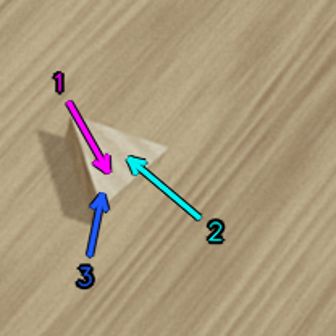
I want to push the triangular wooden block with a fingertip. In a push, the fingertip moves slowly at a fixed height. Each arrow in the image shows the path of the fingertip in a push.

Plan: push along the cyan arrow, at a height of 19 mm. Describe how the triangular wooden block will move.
It slides, and turns counterclockwise by about 25° (seen from above).
